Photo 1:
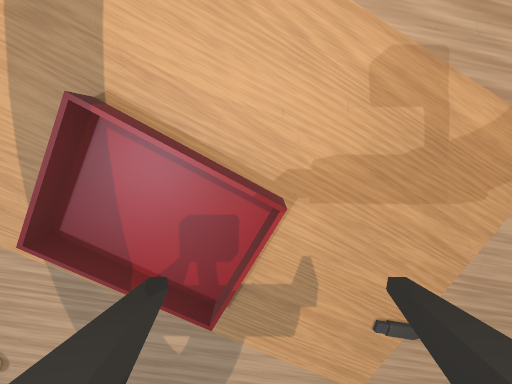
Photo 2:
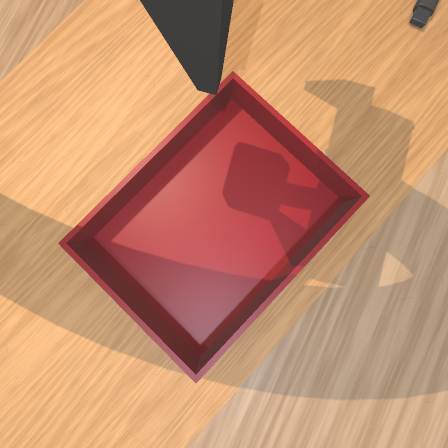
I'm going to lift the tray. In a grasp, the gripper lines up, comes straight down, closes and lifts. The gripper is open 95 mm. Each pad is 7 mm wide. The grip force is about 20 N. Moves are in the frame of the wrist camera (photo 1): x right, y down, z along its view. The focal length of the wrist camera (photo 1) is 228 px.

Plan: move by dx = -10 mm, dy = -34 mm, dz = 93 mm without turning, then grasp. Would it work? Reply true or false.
true

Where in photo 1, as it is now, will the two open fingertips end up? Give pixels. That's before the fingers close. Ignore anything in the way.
(198, 197) and (311, 197)

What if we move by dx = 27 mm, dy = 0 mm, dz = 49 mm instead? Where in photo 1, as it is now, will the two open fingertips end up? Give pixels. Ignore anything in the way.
(238, 252) and (385, 252)

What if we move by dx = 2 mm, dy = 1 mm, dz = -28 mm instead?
(138, 322) and (445, 322)

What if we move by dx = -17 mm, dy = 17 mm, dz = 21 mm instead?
(150, 299) and (331, 299)

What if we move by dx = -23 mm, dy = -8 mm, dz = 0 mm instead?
(115, 263) and (334, 263)
